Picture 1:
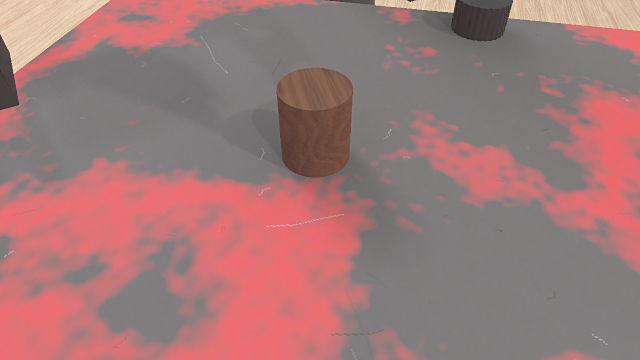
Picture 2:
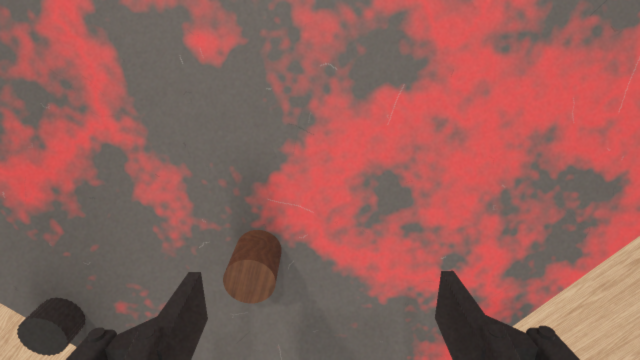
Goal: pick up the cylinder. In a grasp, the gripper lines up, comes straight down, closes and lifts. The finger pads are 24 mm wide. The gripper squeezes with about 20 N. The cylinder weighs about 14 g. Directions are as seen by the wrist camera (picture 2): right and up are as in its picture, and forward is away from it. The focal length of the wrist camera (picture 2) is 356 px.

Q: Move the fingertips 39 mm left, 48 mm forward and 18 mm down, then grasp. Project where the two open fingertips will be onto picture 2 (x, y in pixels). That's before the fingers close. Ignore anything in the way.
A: (161, 300) and (336, 299)

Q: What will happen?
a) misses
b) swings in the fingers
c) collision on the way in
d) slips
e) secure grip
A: a
